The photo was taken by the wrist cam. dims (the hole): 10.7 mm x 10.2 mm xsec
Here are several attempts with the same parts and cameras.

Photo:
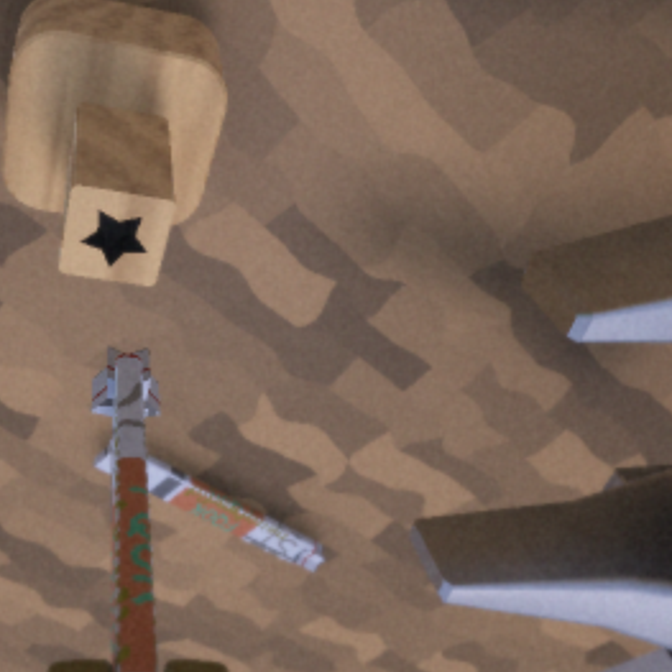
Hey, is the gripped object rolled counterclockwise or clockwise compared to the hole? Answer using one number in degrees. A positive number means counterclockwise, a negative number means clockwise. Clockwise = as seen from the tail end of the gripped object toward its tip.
6
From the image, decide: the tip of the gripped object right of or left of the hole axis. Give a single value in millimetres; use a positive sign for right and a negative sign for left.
1.4
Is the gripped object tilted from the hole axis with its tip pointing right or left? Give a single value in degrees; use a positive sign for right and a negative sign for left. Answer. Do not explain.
0
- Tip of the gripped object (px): [126, 370]
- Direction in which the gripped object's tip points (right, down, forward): [-0.04, -0.53, 0.85]

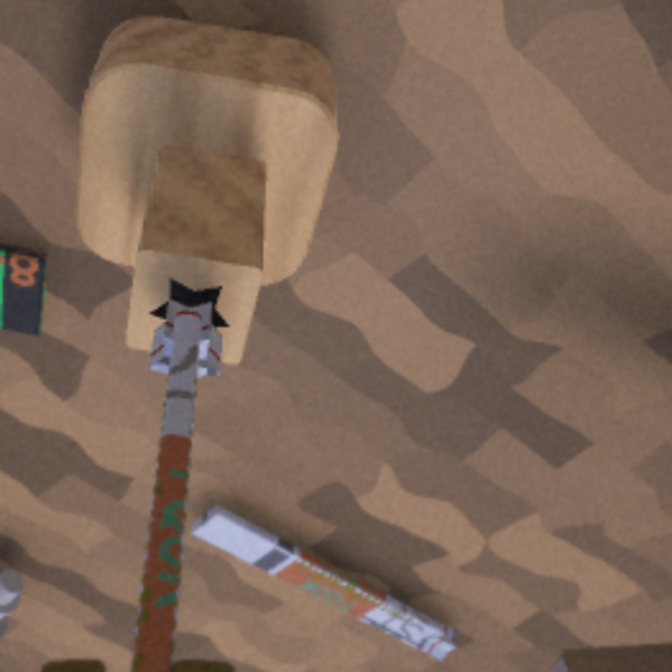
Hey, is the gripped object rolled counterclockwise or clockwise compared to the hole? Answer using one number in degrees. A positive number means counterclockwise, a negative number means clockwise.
5
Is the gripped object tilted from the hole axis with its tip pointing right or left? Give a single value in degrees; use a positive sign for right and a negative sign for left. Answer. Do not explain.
-1
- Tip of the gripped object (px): [189, 322]
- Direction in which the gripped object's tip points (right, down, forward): [0.09, -0.64, 0.76]

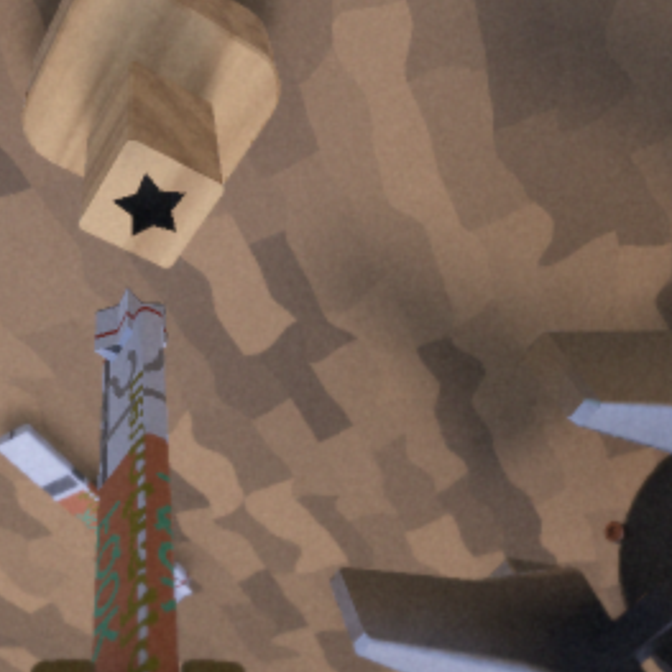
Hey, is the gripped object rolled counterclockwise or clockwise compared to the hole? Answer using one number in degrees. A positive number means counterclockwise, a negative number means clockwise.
0
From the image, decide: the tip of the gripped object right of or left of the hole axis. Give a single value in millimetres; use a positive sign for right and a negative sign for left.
-2.4
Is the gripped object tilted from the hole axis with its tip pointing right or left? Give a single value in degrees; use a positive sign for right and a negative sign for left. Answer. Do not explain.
-1
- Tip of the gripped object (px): [132, 315]
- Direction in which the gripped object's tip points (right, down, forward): [-0.02, -0.65, 0.76]

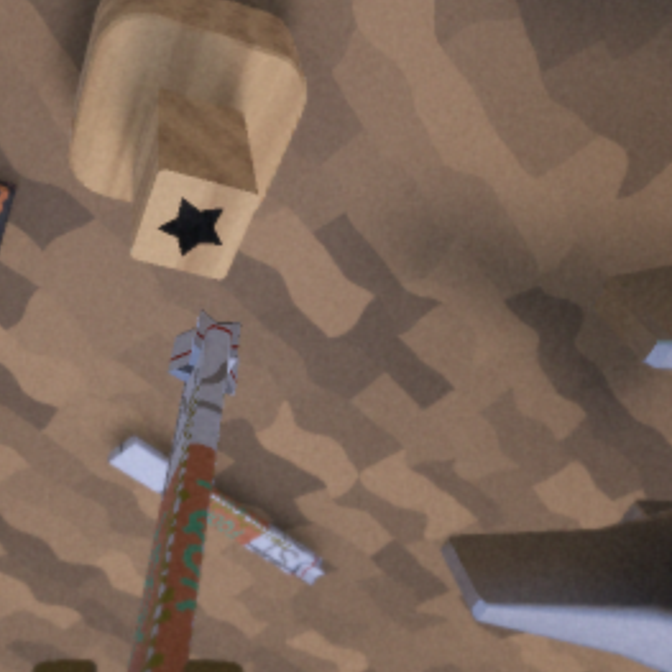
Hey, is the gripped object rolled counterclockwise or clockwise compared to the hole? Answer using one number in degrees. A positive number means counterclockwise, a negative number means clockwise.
0
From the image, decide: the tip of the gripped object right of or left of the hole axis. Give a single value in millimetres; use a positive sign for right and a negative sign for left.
1.3
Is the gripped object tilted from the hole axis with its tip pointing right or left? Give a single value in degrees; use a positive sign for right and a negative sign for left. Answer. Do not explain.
8
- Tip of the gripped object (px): [211, 337]
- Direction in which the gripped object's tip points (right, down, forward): [0.14, -0.61, 0.78]

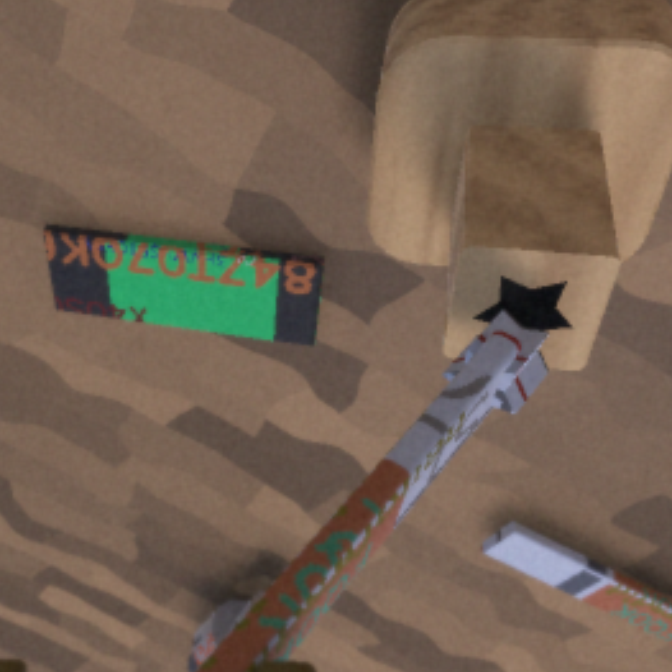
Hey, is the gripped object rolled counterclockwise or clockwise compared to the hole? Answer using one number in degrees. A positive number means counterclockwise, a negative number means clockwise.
-6
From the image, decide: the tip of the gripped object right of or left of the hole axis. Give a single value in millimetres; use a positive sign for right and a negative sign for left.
-0.9
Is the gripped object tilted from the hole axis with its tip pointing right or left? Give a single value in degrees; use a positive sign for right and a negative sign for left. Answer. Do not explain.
26
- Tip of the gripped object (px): [517, 342]
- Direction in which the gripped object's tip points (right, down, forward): [0.66, -0.57, 0.49]
